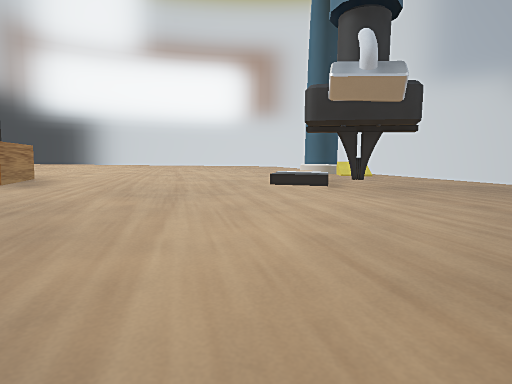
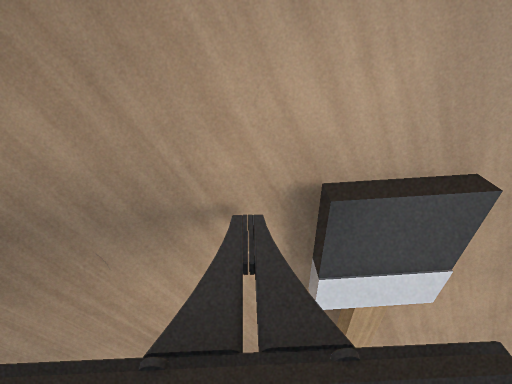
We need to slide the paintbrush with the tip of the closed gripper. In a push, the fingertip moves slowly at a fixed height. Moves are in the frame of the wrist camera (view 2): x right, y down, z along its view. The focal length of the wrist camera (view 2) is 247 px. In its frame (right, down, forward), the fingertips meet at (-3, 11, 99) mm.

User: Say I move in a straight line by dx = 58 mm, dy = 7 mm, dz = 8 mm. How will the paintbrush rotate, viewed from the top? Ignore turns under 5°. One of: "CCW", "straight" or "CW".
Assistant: CW

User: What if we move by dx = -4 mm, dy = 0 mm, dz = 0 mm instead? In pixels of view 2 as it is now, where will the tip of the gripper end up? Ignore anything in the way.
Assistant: (238, 220)

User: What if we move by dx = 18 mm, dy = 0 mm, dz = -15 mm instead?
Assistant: (299, 225)
